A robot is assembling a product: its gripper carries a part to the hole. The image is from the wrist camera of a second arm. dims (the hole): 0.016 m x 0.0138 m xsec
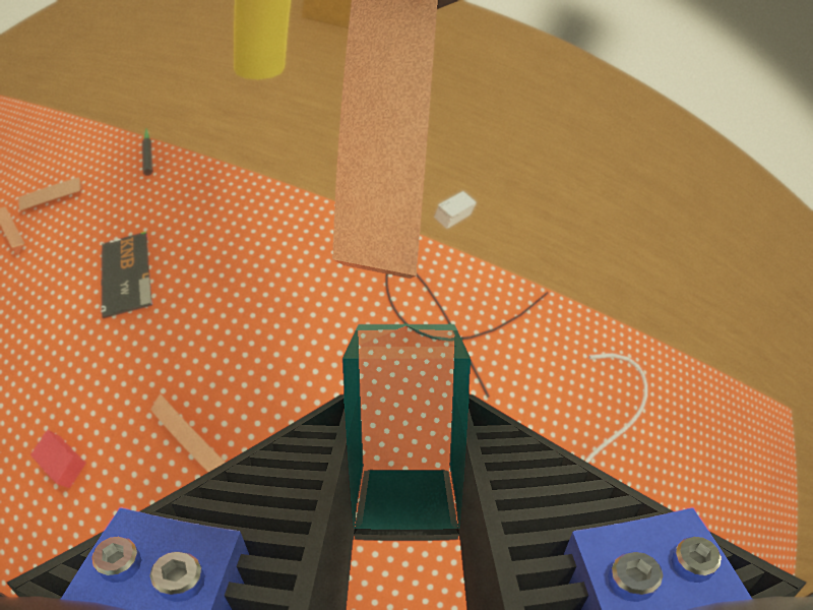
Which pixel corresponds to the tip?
(387, 268)
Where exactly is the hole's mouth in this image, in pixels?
(406, 338)
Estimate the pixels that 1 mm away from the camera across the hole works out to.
1.6
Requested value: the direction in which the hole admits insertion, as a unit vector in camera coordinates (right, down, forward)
[0.00, 0.98, 0.19]
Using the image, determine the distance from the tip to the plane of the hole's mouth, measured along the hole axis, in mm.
13 mm
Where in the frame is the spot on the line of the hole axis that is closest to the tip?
(406, 259)
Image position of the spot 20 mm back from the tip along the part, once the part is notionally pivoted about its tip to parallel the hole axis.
(387, 118)
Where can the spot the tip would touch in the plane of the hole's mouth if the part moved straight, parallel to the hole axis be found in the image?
(388, 363)
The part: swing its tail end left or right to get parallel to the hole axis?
Left
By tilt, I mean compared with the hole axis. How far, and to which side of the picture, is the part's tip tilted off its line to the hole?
4° to the left
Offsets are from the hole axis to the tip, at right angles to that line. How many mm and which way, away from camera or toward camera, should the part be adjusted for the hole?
13 mm away from the camera.
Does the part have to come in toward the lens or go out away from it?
out
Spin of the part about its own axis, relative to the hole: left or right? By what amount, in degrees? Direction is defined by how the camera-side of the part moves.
Left, 31°
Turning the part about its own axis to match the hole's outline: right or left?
Right
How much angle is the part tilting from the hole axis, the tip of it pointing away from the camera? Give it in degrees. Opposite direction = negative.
5
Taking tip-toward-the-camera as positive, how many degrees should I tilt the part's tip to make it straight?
5 degrees
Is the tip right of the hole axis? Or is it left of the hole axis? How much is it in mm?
Left, 3 mm
